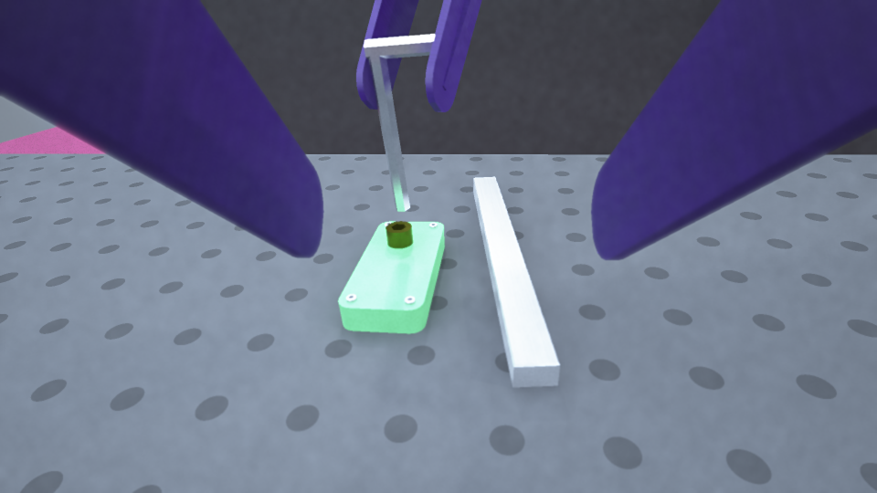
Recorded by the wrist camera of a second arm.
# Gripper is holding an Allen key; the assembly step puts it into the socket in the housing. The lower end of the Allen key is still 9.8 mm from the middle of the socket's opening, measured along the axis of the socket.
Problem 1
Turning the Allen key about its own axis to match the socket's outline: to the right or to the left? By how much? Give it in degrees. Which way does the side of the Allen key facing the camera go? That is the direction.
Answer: Hard to tell from this view: probably between 8° left and 23° right. I'd look again from closer, or from another side.
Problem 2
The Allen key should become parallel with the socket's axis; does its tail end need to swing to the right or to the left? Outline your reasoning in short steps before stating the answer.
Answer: Leading end at (402, 208)
50 mm back along its center line: (385, 103)
If it were straight, that would be at (392, 100)
The difference has a component of 7.6 px to the left
At about 2.41 px/mm, that's 7.6 / 2.41 = 3.2 mm
Its tail end leans asin(3.2 / 50) = 4° that way, so its leading end points to the right
Final answer: Right
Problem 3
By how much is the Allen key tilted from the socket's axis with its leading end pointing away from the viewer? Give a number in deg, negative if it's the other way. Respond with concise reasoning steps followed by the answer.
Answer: Leading end at (402, 208)
50 mm back along its center line: (385, 103)
If it were straight, that would be at (392, 100)
The difference has a component of 2.1 px toward the viewer
At about 0.48 px/mm, that's 2.1 / 0.48 = 4.4 mm
Its tail end leans asin(4.4 / 50) = 5° that way, so its leading end points away from the viewer
Final answer: 5
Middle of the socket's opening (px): (398, 226)
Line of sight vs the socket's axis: 64°
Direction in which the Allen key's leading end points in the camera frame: [0.10, 0.82, 0.57]
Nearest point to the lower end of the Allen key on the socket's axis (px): (396, 208)
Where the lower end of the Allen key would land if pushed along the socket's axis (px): (404, 226)
